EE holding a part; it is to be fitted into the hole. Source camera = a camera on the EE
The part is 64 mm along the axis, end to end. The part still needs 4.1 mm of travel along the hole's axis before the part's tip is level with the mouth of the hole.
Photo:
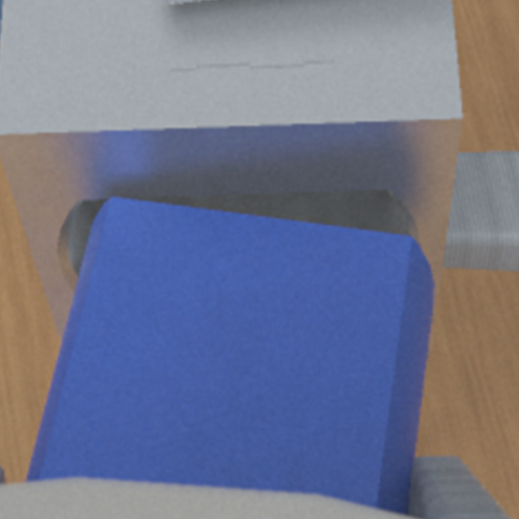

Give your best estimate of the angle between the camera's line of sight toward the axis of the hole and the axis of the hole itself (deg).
56°
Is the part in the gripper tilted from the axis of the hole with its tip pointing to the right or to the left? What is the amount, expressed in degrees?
Right, 10°
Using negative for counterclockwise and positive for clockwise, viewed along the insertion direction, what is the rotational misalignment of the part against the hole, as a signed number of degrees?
+3°
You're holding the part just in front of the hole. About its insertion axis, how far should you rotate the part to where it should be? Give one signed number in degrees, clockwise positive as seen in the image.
-3°
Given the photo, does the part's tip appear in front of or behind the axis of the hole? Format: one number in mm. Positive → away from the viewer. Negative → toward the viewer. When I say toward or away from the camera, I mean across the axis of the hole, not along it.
-2.5
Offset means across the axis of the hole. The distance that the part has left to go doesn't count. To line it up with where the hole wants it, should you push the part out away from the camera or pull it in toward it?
Push out
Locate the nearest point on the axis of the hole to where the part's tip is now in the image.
[240, 292]
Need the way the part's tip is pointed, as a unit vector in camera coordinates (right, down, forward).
[0.15, -0.88, 0.45]
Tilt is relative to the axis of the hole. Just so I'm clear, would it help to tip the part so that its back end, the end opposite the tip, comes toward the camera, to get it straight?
No
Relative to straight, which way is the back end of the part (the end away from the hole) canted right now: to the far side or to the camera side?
Camera side
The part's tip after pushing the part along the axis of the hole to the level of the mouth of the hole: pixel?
[259, 247]
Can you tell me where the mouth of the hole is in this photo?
[239, 260]
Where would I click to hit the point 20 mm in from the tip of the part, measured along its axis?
[229, 440]
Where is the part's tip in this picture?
[260, 279]
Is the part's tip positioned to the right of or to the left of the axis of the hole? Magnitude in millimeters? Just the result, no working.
Right, 2.2 mm
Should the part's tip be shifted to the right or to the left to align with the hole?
Left
